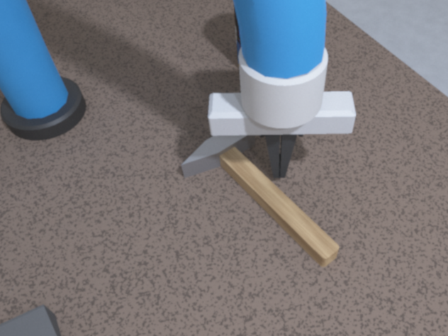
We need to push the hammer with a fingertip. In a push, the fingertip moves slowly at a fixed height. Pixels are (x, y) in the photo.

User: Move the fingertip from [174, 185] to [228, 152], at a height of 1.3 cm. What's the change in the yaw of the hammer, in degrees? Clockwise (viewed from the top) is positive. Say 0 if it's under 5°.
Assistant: 0
